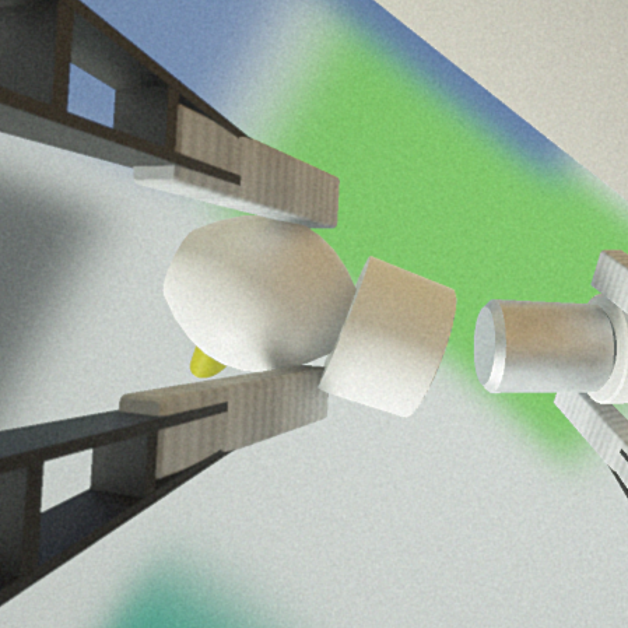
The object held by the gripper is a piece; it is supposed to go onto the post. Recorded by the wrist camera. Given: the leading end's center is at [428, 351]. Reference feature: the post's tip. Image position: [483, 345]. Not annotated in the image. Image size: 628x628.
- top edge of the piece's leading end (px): [450, 289]
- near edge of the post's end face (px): [495, 345]
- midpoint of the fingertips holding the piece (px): [318, 296]
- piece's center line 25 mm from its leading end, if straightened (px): [307, 349]
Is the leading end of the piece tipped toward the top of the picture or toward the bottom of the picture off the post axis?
down
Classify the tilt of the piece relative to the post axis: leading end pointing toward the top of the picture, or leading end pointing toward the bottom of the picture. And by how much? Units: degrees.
18° down
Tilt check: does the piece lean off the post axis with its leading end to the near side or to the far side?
far side
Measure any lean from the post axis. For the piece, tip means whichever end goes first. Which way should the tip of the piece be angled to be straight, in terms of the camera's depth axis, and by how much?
Toward the camera, 2°
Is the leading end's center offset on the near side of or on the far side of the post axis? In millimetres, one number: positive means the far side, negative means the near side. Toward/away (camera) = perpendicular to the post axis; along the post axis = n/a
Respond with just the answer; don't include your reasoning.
-14
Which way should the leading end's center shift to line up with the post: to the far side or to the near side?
far side
